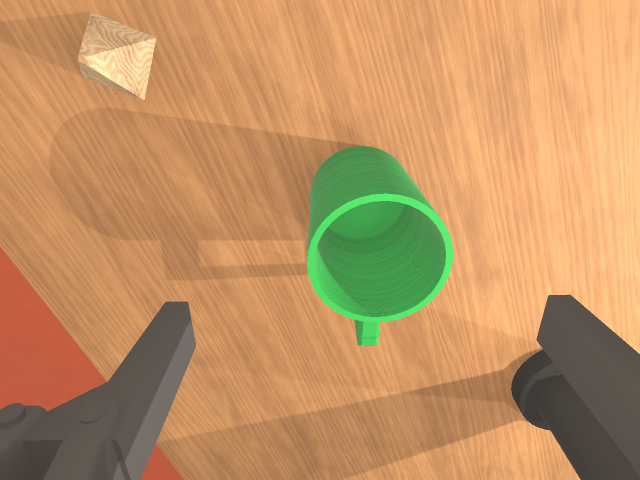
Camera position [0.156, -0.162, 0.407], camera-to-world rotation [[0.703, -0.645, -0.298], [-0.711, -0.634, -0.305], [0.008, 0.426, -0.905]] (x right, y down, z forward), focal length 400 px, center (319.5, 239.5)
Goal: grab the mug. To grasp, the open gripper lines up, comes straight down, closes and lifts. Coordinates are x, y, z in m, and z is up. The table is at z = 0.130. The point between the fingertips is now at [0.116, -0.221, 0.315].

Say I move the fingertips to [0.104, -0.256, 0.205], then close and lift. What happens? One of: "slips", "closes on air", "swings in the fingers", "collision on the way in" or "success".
success

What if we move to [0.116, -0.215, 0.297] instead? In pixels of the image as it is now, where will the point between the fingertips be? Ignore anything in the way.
[348, 277]

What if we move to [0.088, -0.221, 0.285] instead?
[300, 318]
